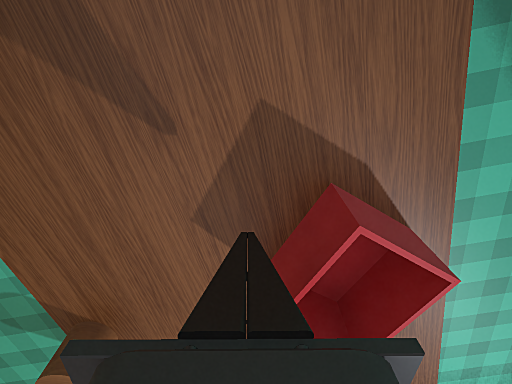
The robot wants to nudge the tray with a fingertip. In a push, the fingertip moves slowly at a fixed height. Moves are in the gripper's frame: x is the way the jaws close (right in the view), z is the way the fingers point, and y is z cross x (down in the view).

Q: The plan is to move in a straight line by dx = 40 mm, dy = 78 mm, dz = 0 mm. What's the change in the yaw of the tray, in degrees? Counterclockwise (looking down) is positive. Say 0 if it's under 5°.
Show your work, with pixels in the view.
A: The push goes from (247, 236) to (302, 325).
In the view, it goes mostly down.
The center of mass is at (342, 269). Projected to the push's height, it's at (355, 297).
The push's line passes left of the center of mass.
Pushing down, left of the center of mass, turns it counterclockwise.
Answer: 26

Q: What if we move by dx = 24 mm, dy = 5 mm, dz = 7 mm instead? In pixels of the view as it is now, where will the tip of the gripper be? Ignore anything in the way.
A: (285, 235)

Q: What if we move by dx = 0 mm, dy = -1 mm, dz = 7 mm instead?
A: (247, 227)

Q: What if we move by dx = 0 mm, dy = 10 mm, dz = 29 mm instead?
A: (247, 223)

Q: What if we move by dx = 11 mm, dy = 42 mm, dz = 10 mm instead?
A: (263, 277)

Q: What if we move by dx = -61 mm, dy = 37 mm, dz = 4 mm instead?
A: (154, 278)

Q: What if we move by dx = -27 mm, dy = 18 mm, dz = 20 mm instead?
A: (207, 240)

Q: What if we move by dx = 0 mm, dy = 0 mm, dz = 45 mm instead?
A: (247, 200)
